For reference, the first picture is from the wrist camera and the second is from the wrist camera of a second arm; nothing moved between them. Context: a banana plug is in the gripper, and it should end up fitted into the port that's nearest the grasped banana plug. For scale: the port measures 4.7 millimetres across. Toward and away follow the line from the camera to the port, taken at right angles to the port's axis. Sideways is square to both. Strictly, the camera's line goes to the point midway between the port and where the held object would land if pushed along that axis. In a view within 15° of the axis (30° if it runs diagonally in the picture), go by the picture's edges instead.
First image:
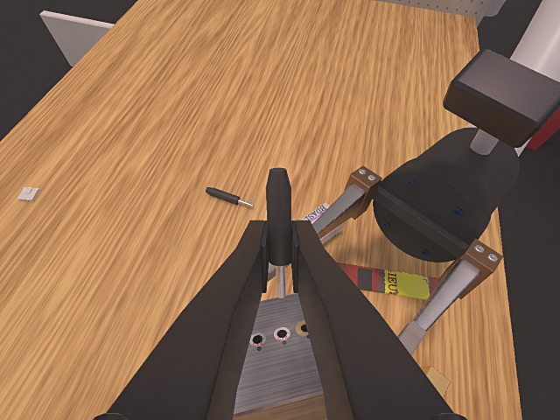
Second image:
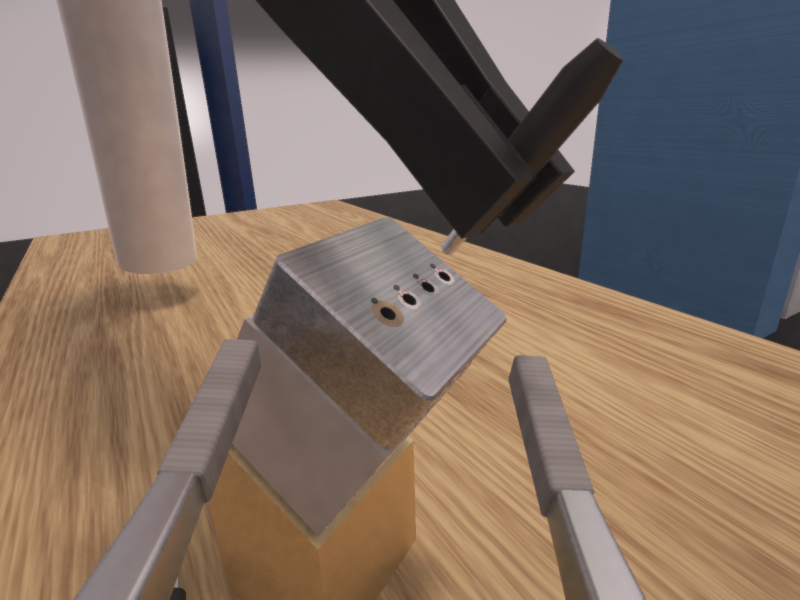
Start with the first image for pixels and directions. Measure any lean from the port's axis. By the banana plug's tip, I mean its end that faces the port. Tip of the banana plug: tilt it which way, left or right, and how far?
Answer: 4° to the right

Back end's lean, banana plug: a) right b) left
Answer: a

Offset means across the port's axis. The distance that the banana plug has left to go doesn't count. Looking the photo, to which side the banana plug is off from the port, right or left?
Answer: Right

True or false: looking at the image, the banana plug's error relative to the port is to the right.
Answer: True

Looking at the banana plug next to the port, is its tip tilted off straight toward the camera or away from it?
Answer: Its tip is tilted off toward the camera.

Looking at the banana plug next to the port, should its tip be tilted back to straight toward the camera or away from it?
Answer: Its tip should be tilted back away from the camera.

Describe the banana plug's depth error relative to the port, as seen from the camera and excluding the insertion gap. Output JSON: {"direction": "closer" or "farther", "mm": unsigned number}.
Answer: {"direction": "farther", "mm": 2}

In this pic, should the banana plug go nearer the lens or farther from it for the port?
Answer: Nearer
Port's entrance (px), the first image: [282, 333]
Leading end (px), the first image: [281, 296]
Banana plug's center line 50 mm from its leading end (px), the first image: [278, 185]
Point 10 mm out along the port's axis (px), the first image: [280, 318]
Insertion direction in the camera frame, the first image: [0.09, 0.88, 0.46]
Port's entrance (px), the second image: [409, 299]
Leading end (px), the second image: [445, 251]
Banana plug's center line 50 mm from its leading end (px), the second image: [585, 79]
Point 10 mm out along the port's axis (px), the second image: [425, 274]
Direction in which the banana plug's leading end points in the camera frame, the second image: [-0.48, 0.58, 0.66]
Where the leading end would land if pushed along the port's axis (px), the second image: [409, 305]
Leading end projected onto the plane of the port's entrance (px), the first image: [285, 330]
